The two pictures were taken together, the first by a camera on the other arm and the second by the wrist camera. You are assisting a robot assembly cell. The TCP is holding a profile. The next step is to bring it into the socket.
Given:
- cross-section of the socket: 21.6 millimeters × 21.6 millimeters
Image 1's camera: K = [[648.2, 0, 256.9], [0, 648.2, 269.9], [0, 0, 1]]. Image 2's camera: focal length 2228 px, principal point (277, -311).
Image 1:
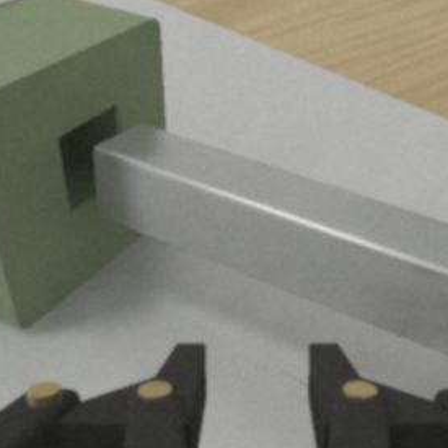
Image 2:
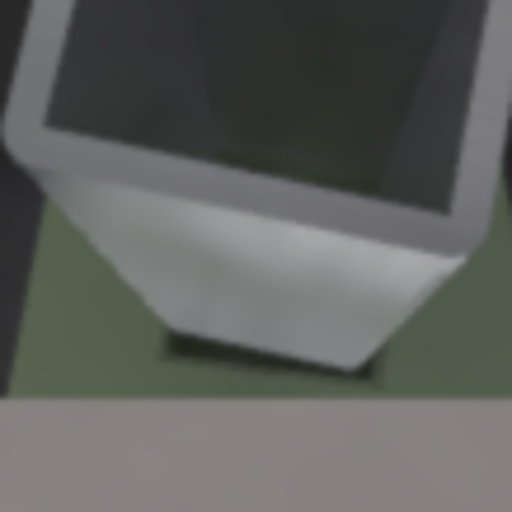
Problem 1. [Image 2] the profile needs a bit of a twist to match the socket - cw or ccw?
ccw
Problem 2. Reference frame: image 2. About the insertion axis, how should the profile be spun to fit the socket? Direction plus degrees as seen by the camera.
CCW 5°
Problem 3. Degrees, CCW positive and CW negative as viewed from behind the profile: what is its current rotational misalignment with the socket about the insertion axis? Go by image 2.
-5°
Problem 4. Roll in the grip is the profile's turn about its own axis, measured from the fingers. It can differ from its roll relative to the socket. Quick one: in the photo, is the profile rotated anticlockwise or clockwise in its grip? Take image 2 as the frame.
It's rotated clockwise in its grip.
